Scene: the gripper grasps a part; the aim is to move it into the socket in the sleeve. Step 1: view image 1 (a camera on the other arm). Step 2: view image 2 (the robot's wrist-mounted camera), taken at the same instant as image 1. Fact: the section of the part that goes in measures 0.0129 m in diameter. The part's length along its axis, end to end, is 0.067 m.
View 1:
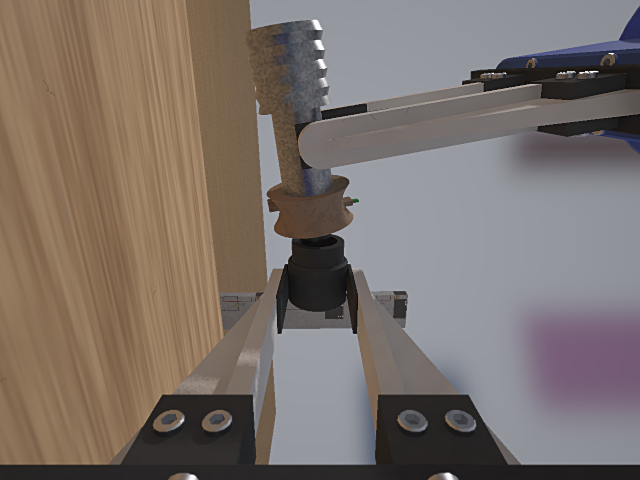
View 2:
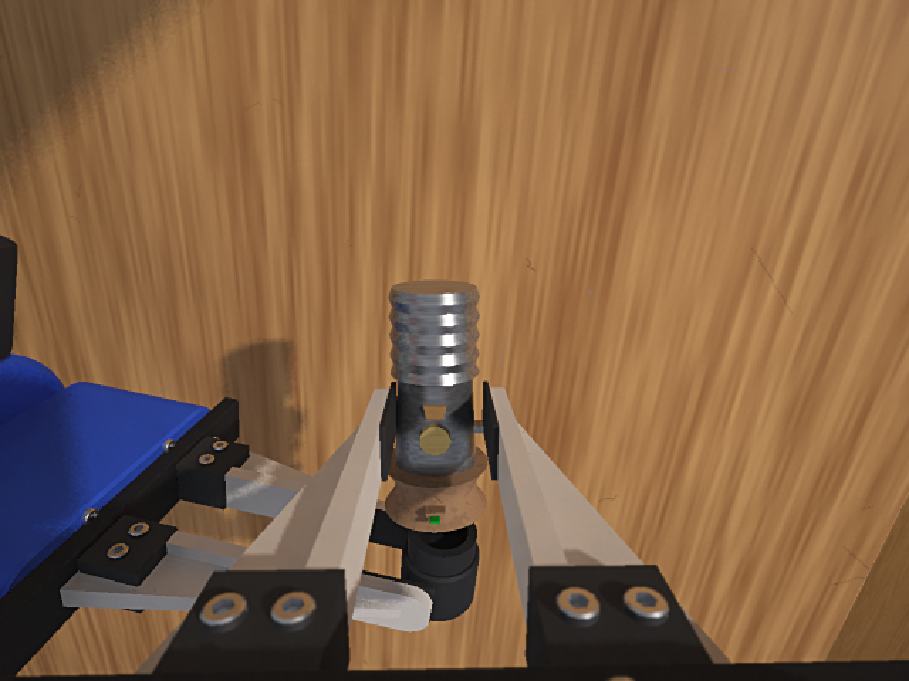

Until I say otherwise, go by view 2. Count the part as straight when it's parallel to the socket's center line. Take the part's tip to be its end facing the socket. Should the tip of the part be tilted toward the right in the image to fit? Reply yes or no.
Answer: no

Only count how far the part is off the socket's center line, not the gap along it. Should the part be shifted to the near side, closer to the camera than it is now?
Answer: Yes

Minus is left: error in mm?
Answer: -2.2 mm

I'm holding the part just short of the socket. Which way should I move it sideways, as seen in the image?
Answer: Right.

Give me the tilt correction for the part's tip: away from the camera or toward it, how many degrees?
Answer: Away from the camera, 9°

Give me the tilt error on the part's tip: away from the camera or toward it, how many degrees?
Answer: Toward the camera, 9°

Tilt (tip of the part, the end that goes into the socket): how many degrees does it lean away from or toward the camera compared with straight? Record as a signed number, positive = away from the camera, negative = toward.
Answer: -9°
